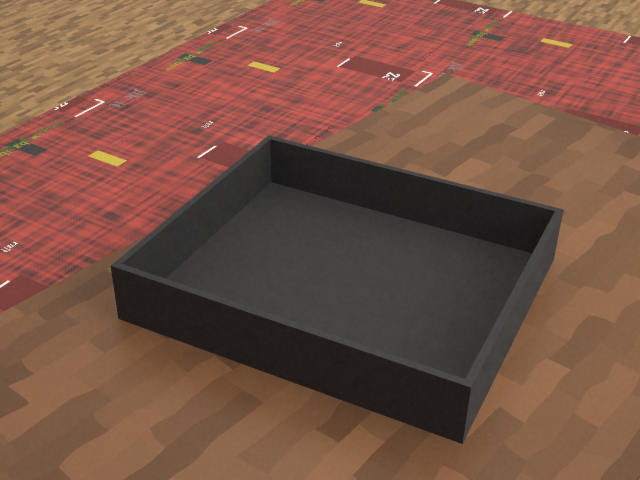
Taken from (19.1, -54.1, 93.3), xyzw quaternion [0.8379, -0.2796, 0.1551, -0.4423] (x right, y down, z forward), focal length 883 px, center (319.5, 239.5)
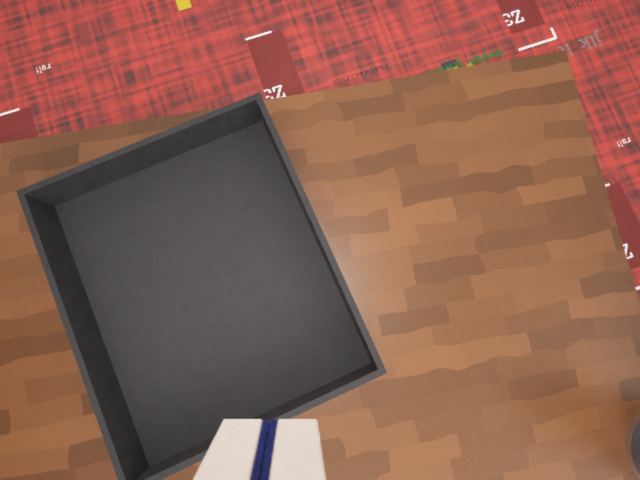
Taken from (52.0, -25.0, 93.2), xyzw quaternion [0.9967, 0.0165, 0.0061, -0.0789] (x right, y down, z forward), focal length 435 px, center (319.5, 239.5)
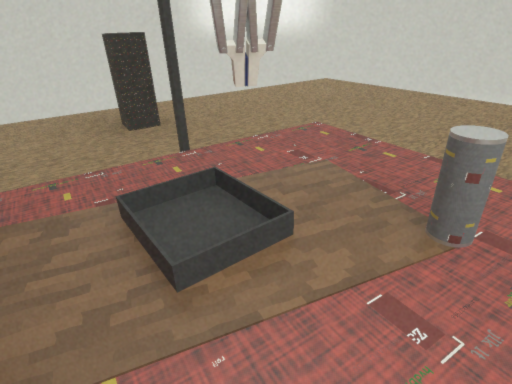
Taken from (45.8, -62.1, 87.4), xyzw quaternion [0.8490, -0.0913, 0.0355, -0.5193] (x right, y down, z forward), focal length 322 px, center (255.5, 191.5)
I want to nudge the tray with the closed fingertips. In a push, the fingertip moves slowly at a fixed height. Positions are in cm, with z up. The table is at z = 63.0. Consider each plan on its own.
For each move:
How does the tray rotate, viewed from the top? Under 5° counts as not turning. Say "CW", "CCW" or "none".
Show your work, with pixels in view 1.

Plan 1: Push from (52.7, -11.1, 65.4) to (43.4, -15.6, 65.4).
Center of mass: (347, 273)
Path: (324, 132) to (248, 201)
Looking along the push, its line passes 7.7 cm right of the center of mass.
Pushing on the right turns it counterclockwise.
Answer: CCW

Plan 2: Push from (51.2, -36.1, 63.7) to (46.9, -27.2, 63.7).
Center of mass: (347, 273)
Path: (602, 354) to (419, 298)
Looking along the push, its line passes 0.2 cm right of the center of mass.
That leaves almost no lever to turn it.
Answer: none
